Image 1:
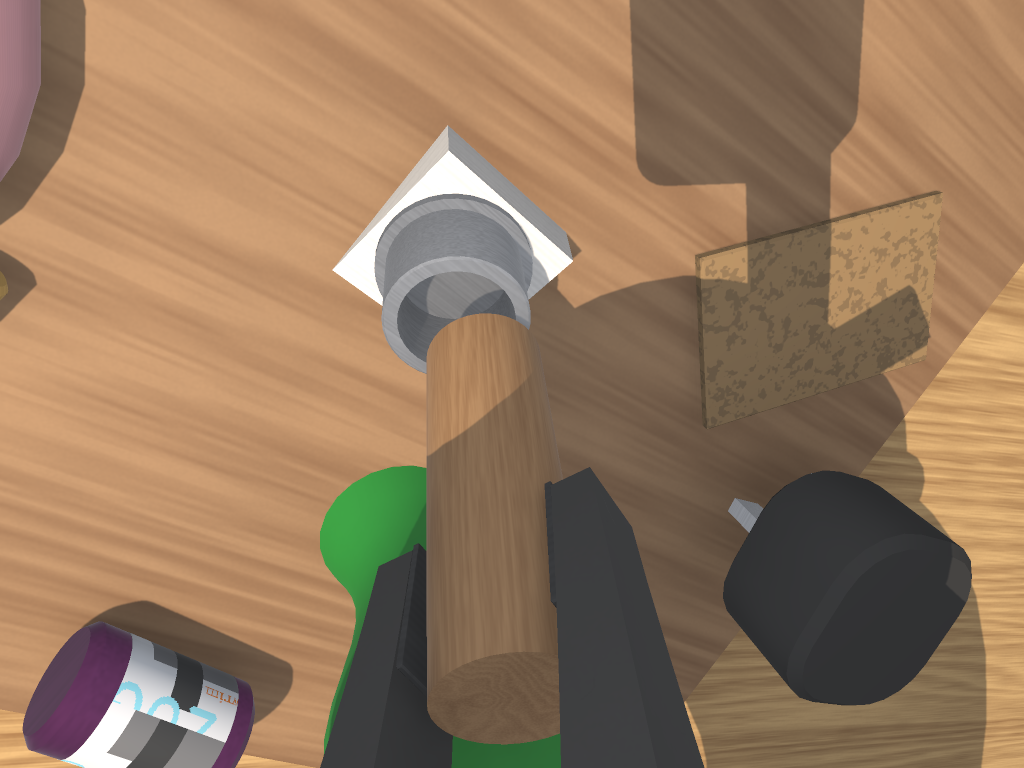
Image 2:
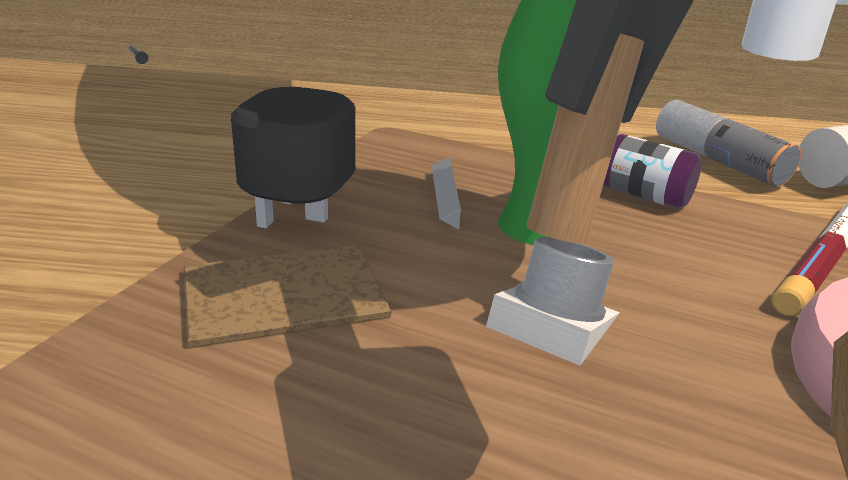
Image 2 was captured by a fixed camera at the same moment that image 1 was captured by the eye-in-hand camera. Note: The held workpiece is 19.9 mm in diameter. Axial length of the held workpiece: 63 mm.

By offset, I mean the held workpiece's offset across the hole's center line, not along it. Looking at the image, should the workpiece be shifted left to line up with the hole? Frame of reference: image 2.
No
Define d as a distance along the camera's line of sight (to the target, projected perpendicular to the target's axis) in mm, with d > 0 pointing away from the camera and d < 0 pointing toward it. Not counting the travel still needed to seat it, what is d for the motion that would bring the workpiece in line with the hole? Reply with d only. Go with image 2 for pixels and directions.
-3.6
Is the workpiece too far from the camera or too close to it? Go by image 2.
Too far from the camera, by 3.6 mm.
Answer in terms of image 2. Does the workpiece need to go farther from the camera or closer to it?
Closer to the camera, by 3.6 mm.
